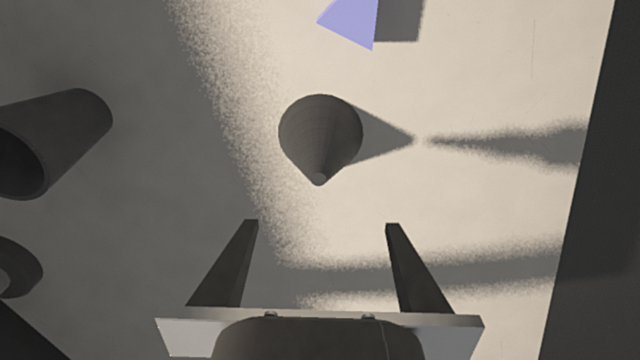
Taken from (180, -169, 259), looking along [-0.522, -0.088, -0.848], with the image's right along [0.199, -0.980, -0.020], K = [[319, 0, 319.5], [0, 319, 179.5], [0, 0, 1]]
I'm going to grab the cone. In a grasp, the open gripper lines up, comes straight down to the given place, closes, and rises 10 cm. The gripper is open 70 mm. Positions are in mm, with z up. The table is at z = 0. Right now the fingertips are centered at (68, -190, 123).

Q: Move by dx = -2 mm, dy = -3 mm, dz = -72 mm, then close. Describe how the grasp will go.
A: It's held firmly, and lifts cleanly.

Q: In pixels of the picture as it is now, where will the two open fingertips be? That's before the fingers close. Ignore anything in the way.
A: (279, 163) and (373, 165)

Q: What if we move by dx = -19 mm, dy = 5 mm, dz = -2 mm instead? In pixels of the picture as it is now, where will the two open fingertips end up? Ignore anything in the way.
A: (247, 243) and (366, 247)

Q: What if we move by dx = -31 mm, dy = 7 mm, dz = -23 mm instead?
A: (250, 234) and (355, 237)

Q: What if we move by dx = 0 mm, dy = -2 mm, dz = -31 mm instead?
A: (270, 191) and (379, 194)

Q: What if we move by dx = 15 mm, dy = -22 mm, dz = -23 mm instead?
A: (305, 185) and (422, 188)

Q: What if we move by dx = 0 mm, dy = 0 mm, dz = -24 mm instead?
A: (265, 197) and (379, 200)

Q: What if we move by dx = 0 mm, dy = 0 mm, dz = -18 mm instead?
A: (264, 203) and (380, 206)

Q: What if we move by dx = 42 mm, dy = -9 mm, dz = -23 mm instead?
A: (289, 140) and (417, 143)

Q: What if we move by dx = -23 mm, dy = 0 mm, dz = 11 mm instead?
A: (250, 266) and (375, 270)
